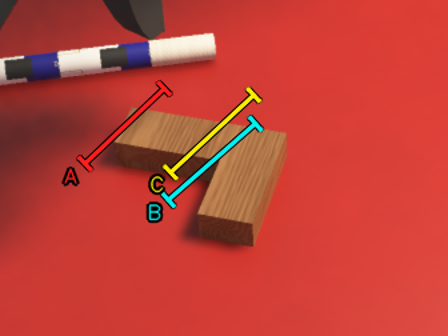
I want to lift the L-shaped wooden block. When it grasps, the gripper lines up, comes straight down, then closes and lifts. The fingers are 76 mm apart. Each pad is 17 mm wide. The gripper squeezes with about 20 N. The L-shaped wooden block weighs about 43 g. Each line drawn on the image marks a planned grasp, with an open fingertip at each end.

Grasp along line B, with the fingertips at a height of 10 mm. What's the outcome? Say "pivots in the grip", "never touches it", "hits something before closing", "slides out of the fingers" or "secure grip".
secure grip
